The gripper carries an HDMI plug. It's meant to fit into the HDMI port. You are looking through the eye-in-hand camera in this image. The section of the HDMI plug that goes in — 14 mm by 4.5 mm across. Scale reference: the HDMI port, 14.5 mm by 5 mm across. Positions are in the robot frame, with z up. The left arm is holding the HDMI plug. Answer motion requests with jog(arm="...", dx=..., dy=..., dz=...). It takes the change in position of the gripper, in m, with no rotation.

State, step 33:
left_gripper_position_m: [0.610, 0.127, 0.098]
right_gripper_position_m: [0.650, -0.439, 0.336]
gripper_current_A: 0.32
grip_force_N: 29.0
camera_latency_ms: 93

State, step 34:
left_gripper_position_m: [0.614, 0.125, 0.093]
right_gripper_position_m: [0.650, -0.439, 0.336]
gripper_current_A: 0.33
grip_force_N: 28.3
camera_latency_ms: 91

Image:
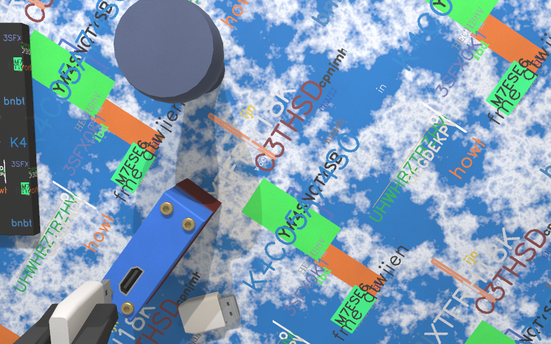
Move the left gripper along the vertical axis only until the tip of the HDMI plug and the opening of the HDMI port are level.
jog(arm="left", dx=0.000, dy=0.000, dz=-0.030)

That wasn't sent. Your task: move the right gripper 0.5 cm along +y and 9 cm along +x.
jog(arm="right", dx=0.090, dy=0.005, dz=0.000)

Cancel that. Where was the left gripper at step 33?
[0.610, 0.127, 0.098]
